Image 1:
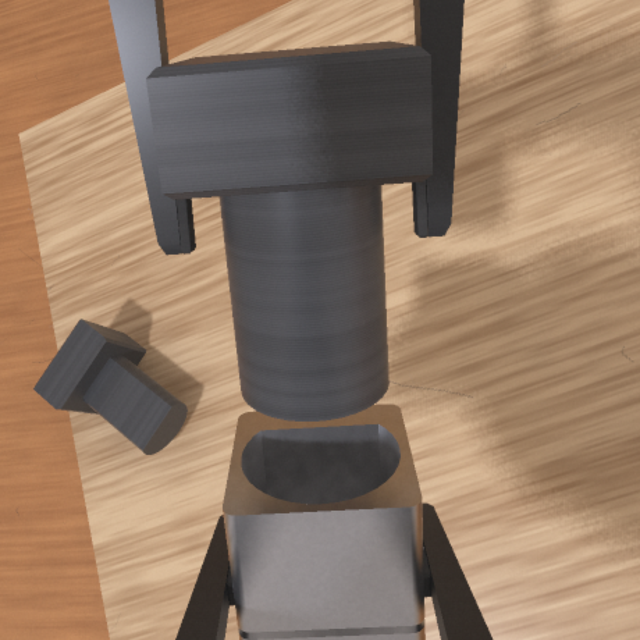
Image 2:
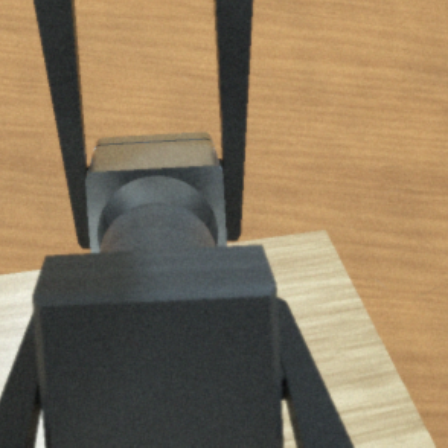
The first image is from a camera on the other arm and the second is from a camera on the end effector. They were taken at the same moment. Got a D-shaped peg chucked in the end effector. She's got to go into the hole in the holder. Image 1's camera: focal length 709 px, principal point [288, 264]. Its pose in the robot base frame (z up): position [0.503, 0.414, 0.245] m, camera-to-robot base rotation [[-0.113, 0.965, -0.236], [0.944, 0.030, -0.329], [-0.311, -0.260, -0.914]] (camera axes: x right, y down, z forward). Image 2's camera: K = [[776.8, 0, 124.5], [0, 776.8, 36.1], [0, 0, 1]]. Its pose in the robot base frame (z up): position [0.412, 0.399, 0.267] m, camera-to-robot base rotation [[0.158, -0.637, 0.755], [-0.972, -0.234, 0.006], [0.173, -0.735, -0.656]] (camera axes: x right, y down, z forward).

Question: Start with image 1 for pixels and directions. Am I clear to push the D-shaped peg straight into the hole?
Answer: Yes. It's lined up and straight, so slide it straight in.
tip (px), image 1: [314, 382]
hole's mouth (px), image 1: [320, 453]
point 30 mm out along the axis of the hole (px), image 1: [305, 264]
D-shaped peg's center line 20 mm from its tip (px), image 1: [304, 251]
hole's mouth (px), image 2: [157, 234]
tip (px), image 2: [158, 259]
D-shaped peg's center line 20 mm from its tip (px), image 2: [159, 310]
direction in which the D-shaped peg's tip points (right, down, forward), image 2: [0.03, -0.12, 0.99]
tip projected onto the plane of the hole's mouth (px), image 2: [157, 234]
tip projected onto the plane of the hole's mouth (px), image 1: [320, 453]
